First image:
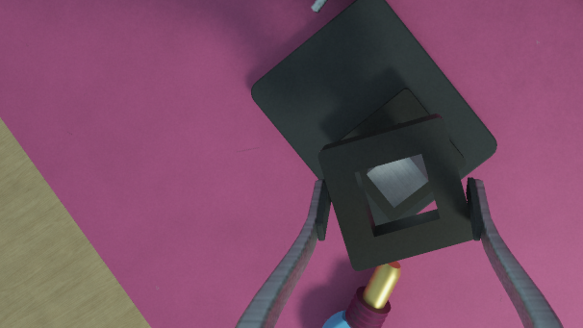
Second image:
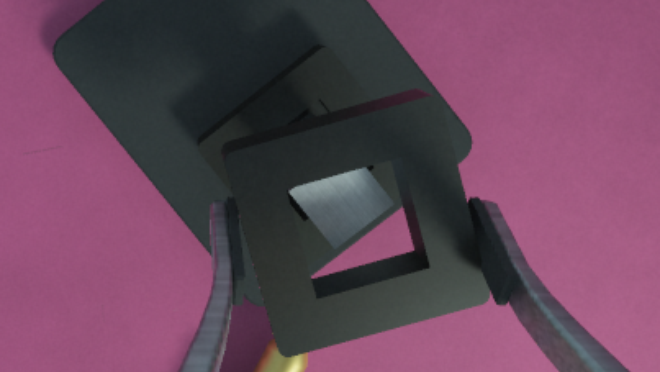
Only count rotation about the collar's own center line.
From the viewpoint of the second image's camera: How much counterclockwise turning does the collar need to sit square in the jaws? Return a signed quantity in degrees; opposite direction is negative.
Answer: -16

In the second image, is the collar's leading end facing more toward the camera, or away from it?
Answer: away
